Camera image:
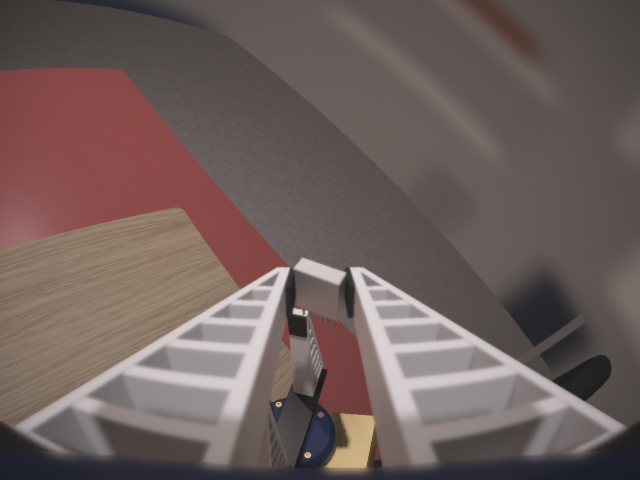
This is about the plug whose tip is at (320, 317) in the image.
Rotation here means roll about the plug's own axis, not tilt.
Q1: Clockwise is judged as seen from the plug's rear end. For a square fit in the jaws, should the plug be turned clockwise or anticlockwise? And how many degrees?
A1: Anticlockwise, 27.0 degrees
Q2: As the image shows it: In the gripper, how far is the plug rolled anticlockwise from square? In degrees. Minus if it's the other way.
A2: -27.0
